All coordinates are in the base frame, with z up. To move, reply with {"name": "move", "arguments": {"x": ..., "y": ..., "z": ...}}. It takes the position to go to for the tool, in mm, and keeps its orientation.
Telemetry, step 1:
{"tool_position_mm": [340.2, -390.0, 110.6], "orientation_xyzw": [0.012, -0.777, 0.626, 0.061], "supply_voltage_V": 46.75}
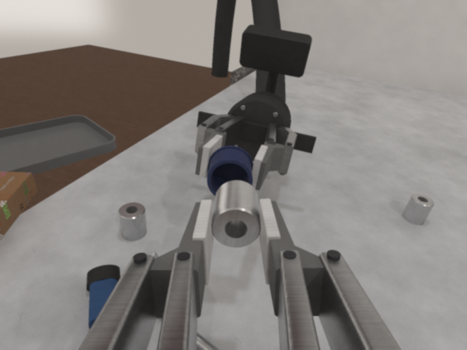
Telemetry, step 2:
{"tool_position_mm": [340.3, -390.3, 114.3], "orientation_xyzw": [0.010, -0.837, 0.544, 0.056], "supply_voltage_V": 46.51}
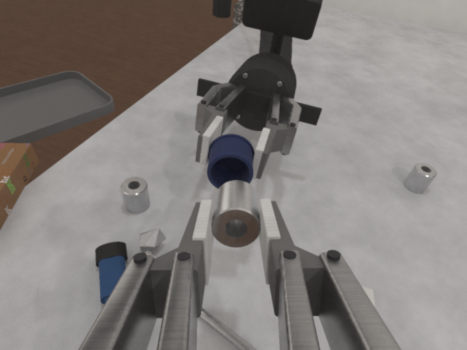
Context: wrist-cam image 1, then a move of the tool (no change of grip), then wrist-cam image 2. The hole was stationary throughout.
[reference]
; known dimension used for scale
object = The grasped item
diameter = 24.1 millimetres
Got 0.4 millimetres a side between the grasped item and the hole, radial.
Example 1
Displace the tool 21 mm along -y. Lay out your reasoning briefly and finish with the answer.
Now at [340.3, -390.3, 114.3]
Move by [0.0, -21.0, 0.0]
x: 340.3 + 0.0 = 340.3
y: -390.3 - 21.0 = -411.3
z: 114.3 + 0.0 = 114.3
So: {"name": "move", "arguments": {"x": 340.3, "y": -411.3, "z": 114.3}}
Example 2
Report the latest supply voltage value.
46.51 V
